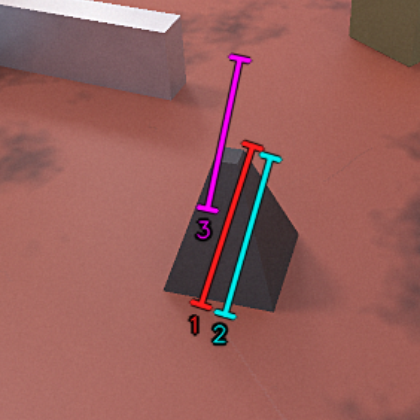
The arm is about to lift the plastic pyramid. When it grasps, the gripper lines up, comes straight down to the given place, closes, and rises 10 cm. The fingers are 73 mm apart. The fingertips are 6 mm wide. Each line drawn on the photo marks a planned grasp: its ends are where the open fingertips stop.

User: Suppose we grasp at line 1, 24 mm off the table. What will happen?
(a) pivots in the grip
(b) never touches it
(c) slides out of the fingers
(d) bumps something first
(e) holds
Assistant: e
